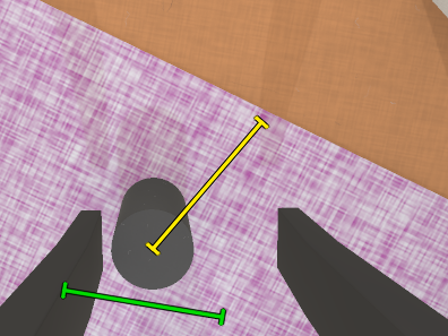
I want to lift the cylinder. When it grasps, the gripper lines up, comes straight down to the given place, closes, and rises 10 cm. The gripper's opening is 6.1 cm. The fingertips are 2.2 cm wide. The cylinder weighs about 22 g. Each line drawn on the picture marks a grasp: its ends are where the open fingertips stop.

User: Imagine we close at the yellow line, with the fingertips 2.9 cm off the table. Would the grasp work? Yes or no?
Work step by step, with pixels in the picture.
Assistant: Open fingertips: (152, 248) and (261, 122)
Way in: a finger hits the cylinder at (127, 242).
Answer: No
